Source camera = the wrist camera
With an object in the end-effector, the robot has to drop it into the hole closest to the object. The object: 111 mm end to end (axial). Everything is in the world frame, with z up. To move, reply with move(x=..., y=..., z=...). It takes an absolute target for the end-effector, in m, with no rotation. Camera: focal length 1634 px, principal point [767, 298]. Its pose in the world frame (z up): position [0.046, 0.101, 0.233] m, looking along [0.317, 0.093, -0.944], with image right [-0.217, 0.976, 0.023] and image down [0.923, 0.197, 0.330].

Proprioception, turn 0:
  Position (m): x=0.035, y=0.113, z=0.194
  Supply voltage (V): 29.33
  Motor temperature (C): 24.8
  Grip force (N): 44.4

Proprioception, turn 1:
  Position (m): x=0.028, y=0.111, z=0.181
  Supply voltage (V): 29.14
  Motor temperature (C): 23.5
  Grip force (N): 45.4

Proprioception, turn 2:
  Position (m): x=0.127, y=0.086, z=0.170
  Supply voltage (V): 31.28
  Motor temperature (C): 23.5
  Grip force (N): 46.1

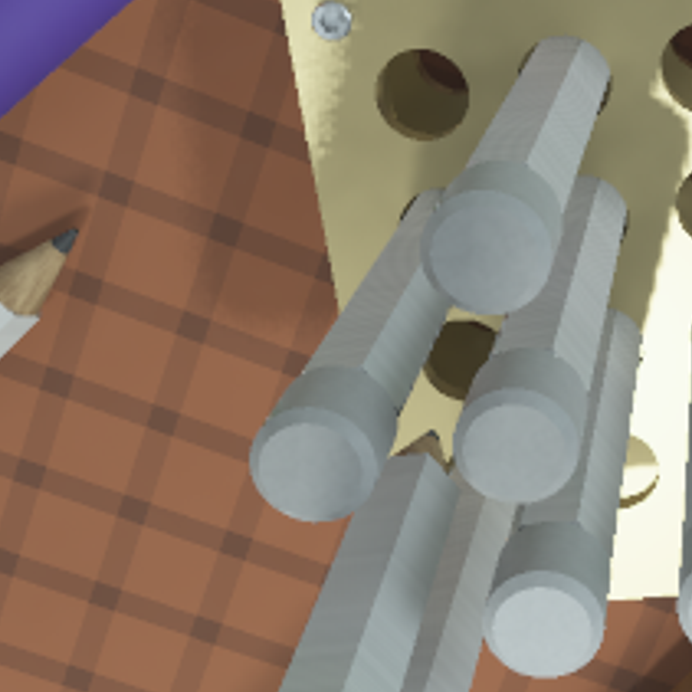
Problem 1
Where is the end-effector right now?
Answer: x=0.127, y=0.086, z=0.170
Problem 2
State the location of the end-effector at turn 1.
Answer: x=0.028, y=0.111, z=0.181
